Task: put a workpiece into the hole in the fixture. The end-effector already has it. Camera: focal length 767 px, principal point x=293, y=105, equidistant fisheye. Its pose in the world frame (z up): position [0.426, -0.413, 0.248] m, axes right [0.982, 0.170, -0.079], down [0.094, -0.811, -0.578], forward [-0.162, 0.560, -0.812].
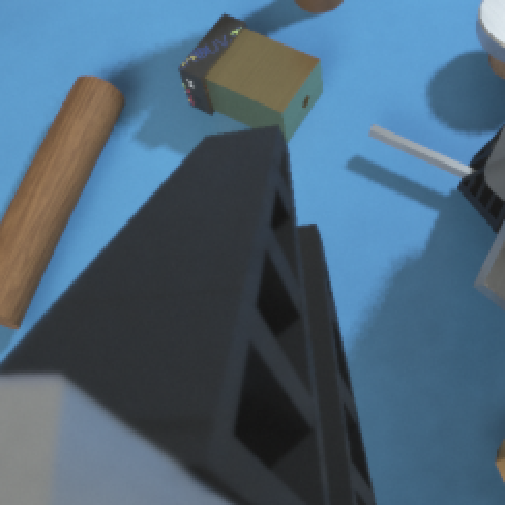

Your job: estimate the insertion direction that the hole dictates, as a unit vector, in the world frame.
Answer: [-0.93, 0.36, 0.00]

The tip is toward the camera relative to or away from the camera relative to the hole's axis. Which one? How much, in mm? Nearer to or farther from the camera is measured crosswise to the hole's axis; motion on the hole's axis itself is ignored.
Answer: Can't tell exactly from this view: probably between 9.0 mm toward and 2.0 mm away. A closer look or another angle would help.

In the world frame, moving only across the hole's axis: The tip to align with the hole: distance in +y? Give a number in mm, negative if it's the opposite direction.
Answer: 0.0

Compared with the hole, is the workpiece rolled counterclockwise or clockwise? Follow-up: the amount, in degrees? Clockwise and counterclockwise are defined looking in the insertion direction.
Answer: Hard to tell from this view: probably between 19° clockwise and 47° counterclockwise. A closer look or another angle would help.

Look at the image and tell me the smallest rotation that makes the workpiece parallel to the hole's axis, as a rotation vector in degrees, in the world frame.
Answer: [0, 0, 1]

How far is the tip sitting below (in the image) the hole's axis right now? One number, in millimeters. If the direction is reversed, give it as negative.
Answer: 0.0

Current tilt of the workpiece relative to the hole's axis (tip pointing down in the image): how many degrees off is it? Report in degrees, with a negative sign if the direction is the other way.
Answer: -1
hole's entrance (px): x=306, y=101
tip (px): x=371, y=130
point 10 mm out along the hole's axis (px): x=329, y=111
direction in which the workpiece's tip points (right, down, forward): [-0.85, -0.39, 0.36]

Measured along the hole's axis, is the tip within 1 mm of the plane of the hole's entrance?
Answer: no
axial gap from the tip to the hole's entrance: 27.9 mm
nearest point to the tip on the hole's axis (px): x=371, y=129
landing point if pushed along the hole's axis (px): x=306, y=101
